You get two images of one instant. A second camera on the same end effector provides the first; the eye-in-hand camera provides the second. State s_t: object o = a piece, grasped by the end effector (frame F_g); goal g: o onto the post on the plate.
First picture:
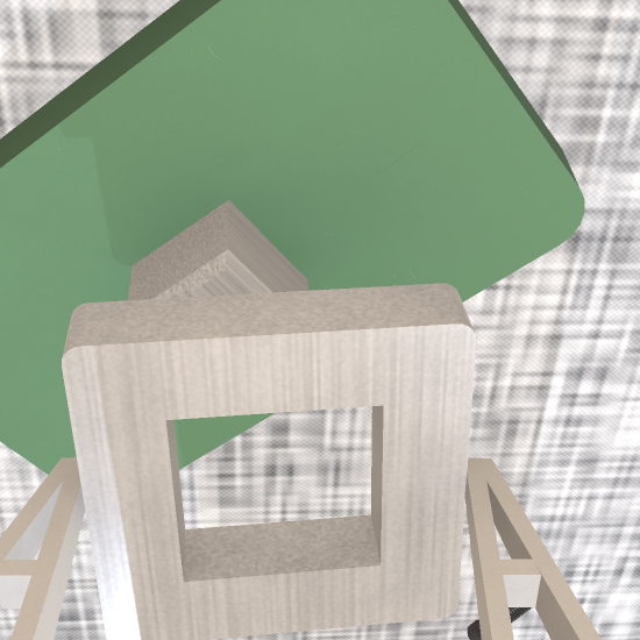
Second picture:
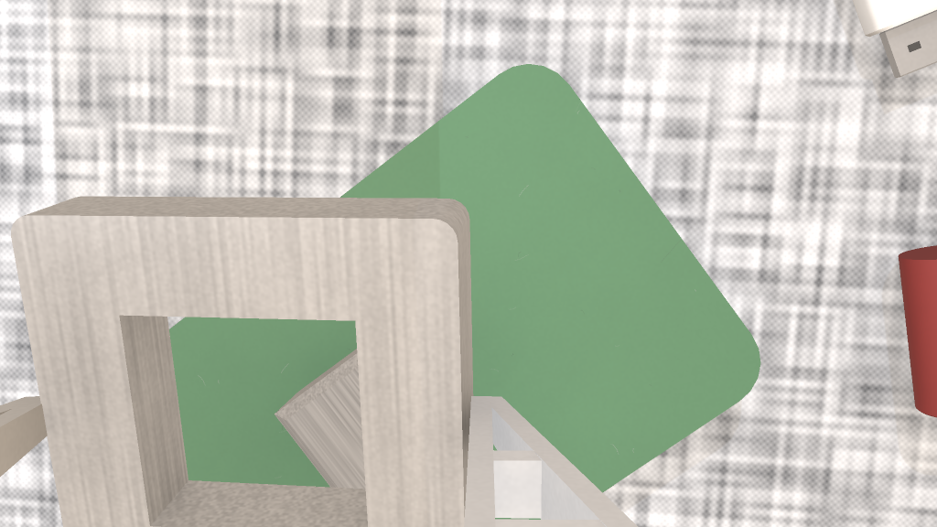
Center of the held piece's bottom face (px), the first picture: [275, 447]
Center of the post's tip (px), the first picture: [219, 331]
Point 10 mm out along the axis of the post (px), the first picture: [218, 370]
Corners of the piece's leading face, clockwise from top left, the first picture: [68, 302], [460, 281], [443, 565], [113, 593]
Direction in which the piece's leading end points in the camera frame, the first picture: [-0.12, -0.50, 0.86]
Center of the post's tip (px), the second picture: [360, 432]
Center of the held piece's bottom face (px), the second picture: [278, 390]
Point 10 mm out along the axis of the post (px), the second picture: [347, 452]
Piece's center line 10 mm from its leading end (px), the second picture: [254, 420]
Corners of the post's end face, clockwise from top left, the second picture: [286, 420], [370, 358], [436, 445], [351, 504]
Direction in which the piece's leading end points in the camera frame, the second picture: [0.12, -0.28, 0.95]
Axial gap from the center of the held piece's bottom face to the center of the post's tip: 16.8 mm
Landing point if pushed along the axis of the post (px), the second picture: [308, 364]
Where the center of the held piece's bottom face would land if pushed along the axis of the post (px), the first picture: [273, 380]
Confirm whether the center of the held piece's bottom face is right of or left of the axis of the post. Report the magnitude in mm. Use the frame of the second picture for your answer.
Left, 9.0 mm
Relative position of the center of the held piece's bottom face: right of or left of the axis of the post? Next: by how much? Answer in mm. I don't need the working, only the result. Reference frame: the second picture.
Left, 9.0 mm
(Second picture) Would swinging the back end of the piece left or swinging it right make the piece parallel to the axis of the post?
Right
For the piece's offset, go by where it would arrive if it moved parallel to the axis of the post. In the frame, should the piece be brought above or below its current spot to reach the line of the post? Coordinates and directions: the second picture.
Below
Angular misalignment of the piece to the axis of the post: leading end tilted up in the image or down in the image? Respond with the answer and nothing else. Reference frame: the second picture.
Up
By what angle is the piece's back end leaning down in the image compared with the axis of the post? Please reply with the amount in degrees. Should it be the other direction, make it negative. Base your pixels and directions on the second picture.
9
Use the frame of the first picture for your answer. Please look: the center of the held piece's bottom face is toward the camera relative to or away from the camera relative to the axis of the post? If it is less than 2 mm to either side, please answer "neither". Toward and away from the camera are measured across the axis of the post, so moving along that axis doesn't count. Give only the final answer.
Away
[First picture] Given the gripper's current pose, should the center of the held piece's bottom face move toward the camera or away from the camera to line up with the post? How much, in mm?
Toward, 11.6 mm
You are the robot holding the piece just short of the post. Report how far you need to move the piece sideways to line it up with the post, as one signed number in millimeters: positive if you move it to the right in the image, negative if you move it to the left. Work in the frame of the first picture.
-9.5 mm
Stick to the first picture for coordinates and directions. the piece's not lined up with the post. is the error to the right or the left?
to the right
